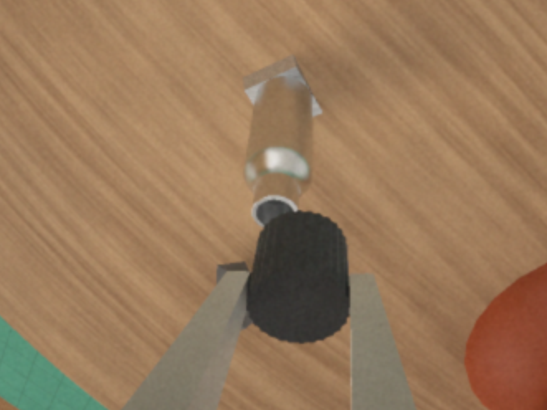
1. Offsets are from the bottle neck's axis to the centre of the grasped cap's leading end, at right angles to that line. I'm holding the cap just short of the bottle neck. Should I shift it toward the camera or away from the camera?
I should shift it away from the camera.
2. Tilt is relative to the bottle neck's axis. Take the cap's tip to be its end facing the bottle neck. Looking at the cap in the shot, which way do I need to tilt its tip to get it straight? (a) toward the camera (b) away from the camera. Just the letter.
a
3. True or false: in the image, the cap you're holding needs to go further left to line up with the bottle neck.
True
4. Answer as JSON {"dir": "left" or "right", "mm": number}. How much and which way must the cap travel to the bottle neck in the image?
{"dir": "left", "mm": 7.4}
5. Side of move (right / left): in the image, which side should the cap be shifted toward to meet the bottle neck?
Left
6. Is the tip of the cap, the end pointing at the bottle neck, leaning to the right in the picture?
Yes
